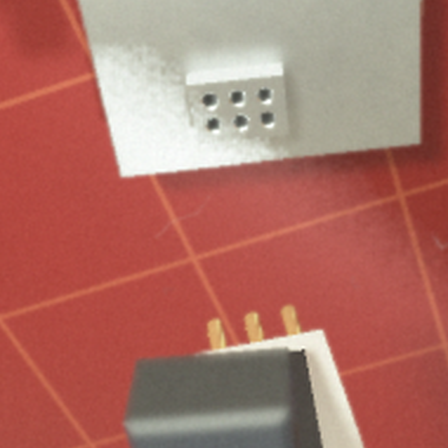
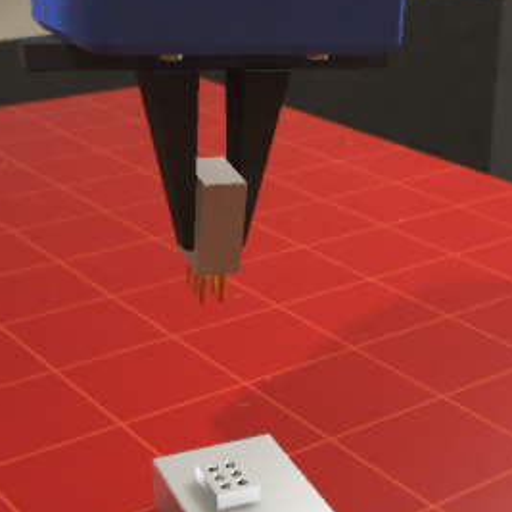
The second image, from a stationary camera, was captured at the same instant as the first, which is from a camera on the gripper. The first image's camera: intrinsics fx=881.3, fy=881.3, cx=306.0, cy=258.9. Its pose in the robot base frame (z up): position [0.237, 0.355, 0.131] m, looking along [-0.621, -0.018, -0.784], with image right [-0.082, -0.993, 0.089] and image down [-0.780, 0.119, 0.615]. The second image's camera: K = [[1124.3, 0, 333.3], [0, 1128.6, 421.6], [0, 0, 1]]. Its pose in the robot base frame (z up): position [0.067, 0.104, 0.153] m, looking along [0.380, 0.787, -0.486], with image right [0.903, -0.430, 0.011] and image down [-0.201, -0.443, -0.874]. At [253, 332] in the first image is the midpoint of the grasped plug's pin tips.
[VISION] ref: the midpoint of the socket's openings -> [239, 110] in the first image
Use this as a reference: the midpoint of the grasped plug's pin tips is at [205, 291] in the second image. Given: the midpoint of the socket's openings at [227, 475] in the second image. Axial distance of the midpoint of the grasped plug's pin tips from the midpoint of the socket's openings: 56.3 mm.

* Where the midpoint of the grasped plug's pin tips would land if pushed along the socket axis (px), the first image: [241, 129]
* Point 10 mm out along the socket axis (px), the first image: [240, 137]
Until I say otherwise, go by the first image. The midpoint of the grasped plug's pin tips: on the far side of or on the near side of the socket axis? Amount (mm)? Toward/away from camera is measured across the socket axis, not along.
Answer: 4 mm to the far side
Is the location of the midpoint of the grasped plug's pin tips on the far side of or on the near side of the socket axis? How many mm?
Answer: 4 mm to the far side
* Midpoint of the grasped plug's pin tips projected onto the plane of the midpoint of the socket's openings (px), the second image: [214, 478]
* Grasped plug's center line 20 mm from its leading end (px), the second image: [210, 219]
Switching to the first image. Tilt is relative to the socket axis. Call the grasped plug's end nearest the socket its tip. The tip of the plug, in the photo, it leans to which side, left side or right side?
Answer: left
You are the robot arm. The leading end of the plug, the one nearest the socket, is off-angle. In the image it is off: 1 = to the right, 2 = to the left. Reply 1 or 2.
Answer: 2
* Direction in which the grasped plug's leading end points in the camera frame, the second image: [-0.13, 0.83, 0.55]
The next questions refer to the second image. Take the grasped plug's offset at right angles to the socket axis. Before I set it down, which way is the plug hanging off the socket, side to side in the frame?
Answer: Left
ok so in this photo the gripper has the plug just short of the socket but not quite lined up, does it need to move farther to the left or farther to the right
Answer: farther to the right
